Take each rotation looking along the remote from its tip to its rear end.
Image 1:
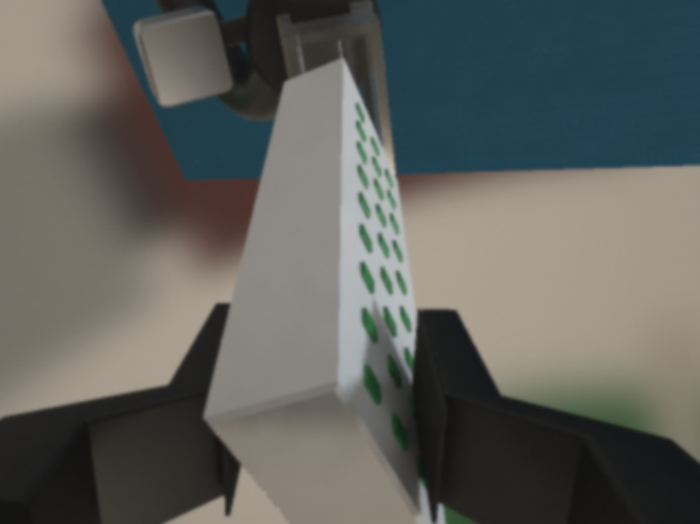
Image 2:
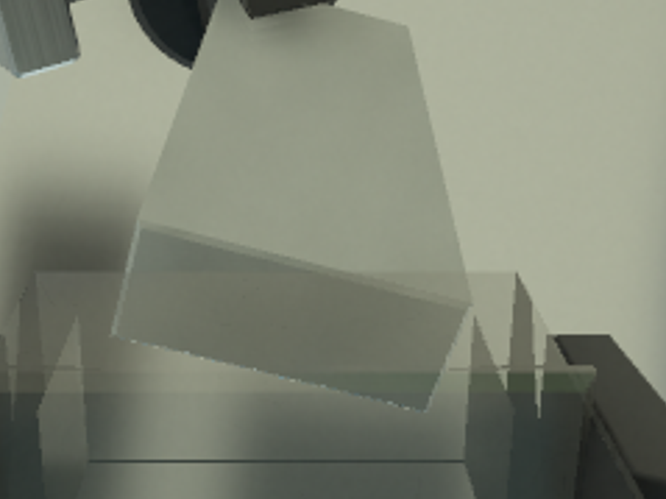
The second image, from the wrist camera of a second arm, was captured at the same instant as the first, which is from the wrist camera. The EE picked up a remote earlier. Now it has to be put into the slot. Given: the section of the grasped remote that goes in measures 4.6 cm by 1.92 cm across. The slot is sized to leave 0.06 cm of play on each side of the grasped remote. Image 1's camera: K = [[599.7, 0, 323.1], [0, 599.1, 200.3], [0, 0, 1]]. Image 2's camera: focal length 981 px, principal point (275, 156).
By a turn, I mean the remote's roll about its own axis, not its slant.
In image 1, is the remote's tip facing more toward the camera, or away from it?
Away
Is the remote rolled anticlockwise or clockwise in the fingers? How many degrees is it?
24.2° clockwise
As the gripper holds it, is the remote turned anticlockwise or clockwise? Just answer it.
Clockwise
